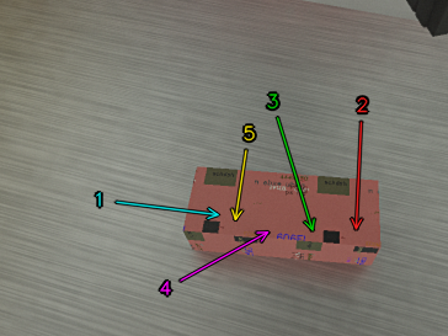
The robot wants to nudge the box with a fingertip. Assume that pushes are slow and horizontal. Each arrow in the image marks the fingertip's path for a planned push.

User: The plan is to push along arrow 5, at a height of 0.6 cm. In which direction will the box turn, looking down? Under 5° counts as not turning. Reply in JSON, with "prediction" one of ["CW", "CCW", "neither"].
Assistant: {"prediction": "CCW"}
